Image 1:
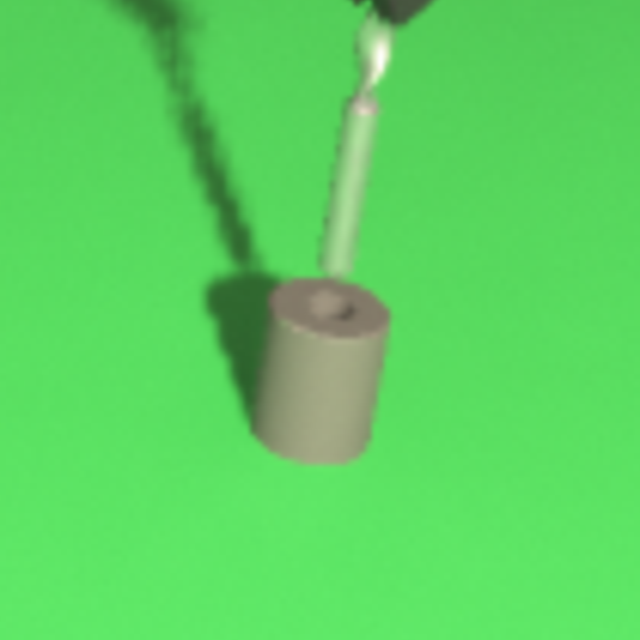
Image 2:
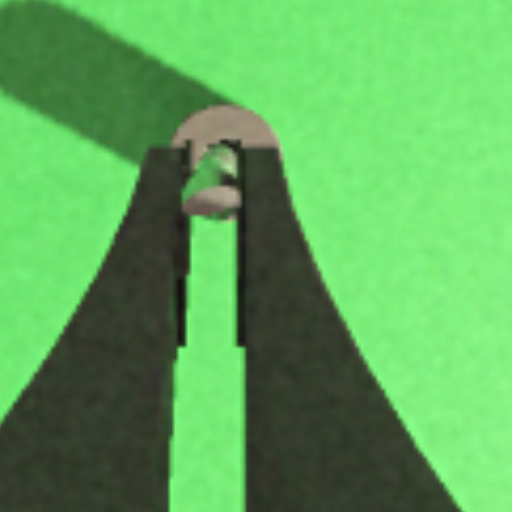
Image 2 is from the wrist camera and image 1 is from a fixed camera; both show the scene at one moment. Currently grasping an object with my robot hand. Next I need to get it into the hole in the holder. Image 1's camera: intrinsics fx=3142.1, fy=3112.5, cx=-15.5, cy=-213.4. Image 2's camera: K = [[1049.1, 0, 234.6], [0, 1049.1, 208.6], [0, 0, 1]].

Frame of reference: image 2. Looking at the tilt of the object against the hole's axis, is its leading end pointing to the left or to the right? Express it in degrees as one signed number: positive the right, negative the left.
0
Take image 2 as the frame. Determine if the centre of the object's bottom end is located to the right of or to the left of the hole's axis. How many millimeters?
0.8 mm left
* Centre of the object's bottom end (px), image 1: x=334, y=269
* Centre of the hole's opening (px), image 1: x=330, y=306
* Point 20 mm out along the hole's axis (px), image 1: x=352, y=179
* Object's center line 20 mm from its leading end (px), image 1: x=356, y=142
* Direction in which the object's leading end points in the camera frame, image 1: [-0.11, 0.93, 0.36]
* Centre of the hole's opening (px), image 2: x=224, y=163
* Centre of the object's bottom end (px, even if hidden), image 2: x=218, y=163
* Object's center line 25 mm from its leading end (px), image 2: x=216, y=175
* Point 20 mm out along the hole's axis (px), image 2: x=223, y=171
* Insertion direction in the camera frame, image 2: [0.00, -0.10, 1.00]
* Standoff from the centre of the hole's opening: 5.4 mm
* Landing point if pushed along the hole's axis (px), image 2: x=219, y=161
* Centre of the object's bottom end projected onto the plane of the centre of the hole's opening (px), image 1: x=328, y=303
